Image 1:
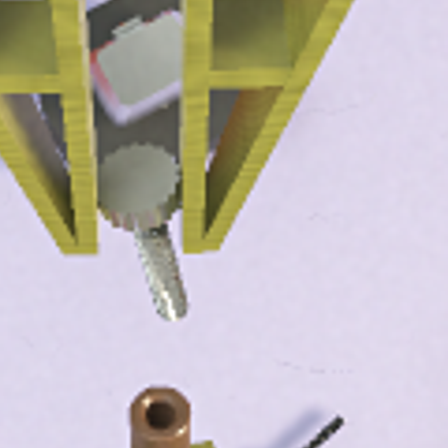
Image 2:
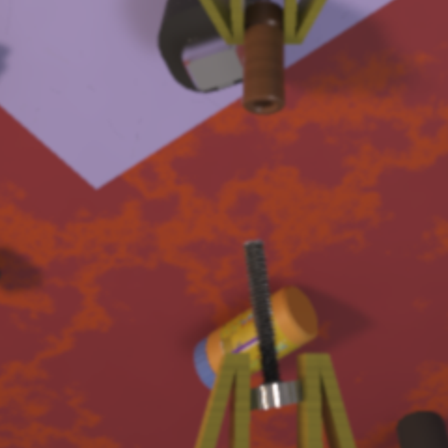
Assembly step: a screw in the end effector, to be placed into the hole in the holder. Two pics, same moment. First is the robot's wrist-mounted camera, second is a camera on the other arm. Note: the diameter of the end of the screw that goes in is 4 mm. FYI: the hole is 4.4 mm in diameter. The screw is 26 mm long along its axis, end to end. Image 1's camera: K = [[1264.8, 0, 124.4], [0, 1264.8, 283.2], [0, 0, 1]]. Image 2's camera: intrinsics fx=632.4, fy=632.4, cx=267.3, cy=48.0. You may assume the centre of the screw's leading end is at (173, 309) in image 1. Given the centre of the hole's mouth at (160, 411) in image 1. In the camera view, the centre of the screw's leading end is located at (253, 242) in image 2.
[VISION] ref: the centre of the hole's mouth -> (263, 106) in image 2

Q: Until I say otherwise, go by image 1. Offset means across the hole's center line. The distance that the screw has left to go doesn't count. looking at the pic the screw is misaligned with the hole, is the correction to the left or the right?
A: to the left
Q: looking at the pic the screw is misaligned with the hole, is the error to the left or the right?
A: to the right
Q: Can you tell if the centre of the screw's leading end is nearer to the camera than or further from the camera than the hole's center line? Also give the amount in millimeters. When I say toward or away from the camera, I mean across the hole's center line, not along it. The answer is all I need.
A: further, 0.1 mm
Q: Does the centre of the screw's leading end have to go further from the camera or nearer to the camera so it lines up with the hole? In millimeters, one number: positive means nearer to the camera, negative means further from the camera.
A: +0.1
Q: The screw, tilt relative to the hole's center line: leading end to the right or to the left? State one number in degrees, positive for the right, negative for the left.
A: +8.9
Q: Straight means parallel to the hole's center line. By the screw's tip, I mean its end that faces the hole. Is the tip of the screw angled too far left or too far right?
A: Too far right
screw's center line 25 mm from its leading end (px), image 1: (137, 184)
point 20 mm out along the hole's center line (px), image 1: (159, 339)
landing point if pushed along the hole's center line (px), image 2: (254, 106)
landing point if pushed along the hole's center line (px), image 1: (172, 411)
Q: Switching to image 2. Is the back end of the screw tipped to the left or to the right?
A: right
